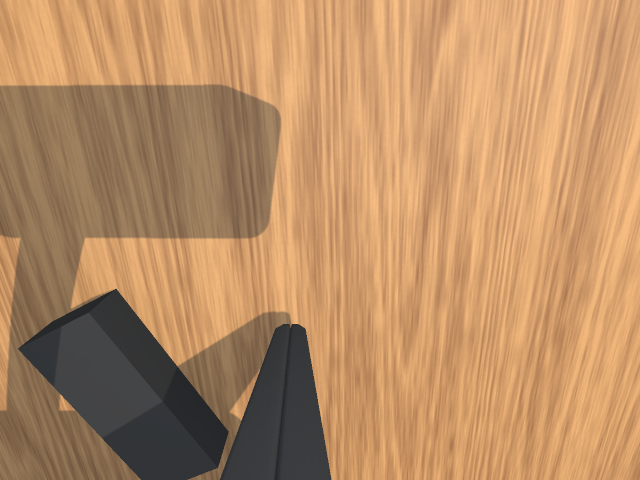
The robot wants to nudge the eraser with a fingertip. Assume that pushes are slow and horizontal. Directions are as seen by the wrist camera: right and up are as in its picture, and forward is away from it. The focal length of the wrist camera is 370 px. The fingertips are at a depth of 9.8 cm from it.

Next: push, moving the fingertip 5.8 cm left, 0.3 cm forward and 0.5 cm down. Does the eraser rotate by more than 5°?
Yes
